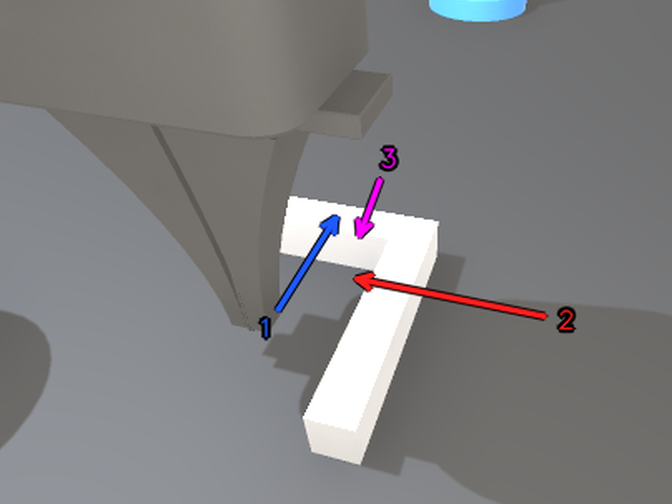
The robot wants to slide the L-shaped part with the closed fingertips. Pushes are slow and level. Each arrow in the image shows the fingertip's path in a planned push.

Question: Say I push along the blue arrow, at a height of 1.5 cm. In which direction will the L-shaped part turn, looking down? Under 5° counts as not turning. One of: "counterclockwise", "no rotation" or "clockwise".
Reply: clockwise
